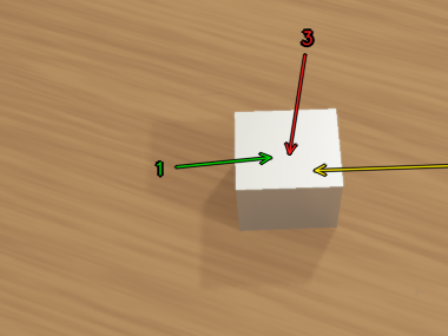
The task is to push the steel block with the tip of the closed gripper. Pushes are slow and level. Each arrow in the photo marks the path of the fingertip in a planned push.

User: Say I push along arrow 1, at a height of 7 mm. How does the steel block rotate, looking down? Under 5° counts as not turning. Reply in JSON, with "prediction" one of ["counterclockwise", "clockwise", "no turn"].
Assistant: {"prediction": "clockwise"}
